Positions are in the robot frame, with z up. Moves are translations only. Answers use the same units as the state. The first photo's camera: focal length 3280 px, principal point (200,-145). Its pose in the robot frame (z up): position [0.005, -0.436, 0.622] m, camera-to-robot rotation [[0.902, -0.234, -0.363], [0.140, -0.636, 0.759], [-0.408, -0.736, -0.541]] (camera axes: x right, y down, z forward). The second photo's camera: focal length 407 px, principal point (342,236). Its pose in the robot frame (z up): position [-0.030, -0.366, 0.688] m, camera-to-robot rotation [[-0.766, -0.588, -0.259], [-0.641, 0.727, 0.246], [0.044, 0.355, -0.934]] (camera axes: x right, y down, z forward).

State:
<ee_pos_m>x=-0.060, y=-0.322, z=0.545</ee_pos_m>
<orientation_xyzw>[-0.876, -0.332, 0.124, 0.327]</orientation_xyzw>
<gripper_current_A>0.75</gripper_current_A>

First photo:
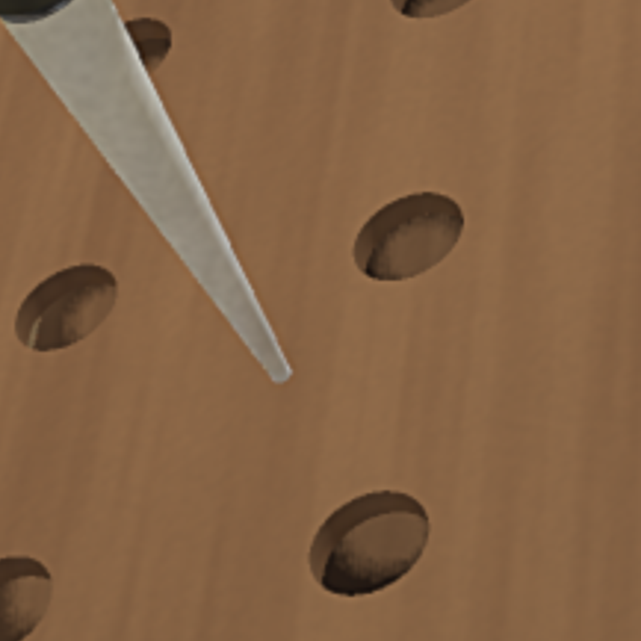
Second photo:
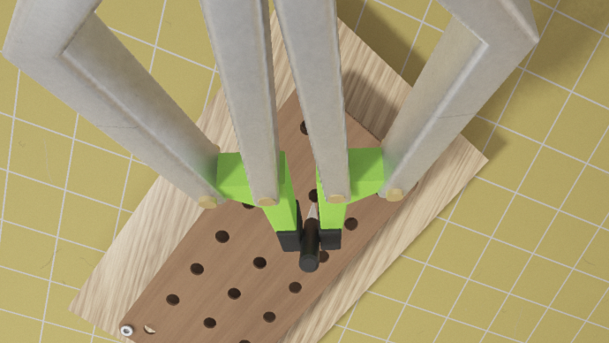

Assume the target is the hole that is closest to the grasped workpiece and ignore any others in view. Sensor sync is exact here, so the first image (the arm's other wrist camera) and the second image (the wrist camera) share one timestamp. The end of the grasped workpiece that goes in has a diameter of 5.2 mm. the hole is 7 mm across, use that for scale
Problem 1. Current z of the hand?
0.545 m
